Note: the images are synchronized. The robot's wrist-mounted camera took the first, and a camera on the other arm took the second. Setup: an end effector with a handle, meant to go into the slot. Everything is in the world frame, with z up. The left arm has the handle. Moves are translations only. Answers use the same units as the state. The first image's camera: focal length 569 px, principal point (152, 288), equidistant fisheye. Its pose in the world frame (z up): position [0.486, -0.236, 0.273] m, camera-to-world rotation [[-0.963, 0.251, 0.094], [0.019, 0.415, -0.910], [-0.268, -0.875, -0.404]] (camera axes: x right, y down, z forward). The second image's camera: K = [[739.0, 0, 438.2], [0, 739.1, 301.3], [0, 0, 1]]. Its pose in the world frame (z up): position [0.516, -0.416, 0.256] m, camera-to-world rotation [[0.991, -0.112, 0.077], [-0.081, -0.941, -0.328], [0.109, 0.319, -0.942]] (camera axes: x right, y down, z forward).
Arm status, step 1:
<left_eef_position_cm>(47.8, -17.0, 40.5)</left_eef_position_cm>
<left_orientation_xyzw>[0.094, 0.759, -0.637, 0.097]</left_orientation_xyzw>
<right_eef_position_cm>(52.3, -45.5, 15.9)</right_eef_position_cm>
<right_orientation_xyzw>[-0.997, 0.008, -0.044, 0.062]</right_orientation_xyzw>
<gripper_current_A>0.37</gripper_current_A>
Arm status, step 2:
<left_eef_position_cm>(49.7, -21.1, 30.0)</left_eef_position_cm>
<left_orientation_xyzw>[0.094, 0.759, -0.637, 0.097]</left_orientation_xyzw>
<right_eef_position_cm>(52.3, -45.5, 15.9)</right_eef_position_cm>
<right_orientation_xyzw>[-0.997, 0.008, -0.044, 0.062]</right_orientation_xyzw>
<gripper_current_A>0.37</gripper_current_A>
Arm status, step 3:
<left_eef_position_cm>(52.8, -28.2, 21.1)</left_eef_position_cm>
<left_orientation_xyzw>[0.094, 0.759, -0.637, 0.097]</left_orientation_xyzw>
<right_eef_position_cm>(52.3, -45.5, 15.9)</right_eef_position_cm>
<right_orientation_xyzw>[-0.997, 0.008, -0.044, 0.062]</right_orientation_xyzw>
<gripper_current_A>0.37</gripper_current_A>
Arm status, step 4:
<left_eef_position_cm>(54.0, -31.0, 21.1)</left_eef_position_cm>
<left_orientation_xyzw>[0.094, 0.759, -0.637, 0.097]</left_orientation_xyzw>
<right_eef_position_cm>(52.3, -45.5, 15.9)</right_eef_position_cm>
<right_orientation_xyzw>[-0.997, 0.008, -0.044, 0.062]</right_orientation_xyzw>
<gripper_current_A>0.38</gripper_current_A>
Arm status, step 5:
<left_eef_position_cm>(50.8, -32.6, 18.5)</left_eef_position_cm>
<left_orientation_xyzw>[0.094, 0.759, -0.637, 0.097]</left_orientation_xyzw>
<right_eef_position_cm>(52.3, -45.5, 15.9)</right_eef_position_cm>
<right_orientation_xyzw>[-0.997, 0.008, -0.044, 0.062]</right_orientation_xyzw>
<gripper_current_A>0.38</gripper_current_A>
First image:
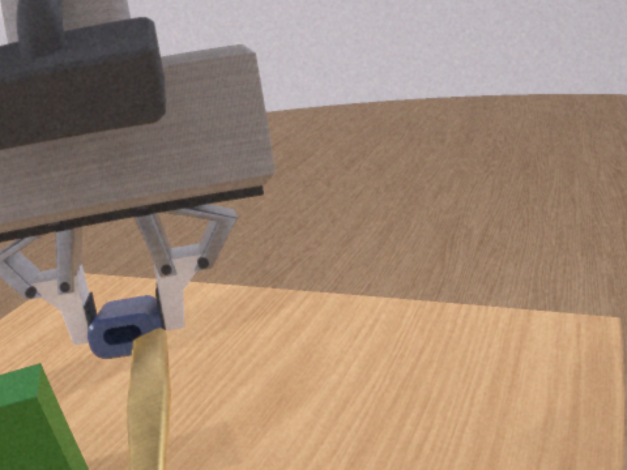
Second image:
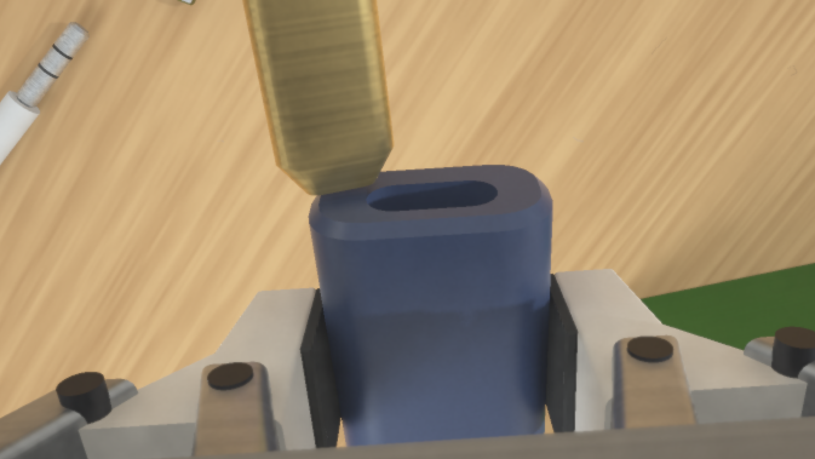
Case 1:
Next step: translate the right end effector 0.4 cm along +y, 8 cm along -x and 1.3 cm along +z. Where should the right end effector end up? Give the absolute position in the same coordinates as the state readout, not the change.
(44.3, -45.1, 17.2)
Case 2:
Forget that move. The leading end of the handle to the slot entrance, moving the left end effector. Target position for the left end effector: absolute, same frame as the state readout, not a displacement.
(51.9, -32.8, 18.8)
